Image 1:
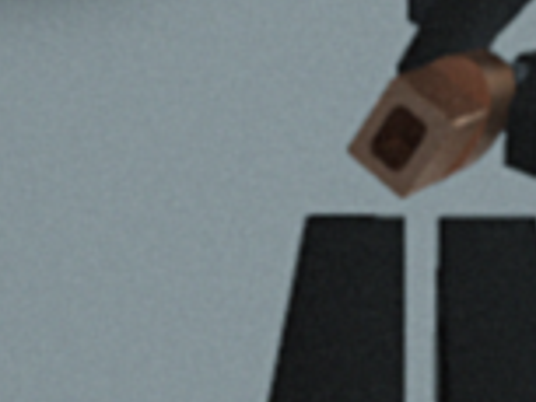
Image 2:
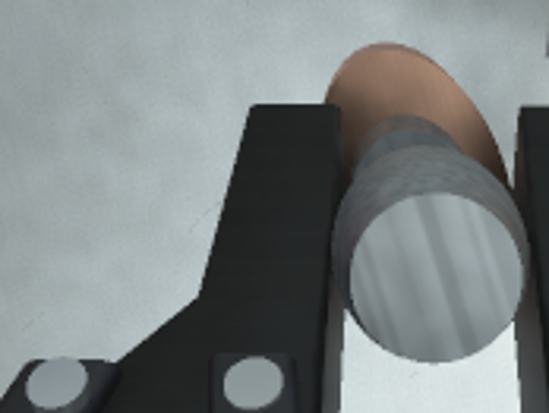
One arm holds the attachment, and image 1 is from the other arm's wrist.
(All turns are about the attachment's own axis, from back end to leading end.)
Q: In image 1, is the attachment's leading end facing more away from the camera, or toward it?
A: toward

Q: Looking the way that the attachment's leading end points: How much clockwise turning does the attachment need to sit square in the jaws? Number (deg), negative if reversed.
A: +18

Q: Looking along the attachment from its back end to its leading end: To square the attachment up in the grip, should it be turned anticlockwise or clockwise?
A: clockwise

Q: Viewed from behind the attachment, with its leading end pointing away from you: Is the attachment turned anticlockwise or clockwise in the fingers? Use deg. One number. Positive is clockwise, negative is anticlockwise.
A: -18
